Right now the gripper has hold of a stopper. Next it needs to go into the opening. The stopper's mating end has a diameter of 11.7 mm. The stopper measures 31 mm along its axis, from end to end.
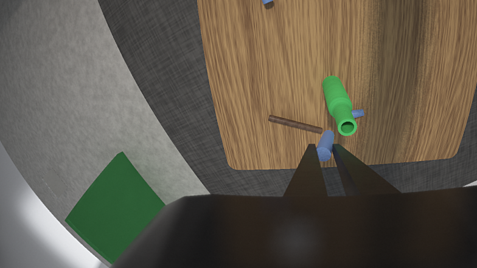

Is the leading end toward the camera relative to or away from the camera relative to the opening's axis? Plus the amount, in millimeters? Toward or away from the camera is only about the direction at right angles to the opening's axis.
Toward, 6 mm
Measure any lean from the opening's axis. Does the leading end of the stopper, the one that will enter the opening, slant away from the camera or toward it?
away
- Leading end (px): (328, 134)
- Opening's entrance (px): (347, 127)
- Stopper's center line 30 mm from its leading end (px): (322, 153)
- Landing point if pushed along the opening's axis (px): (327, 127)
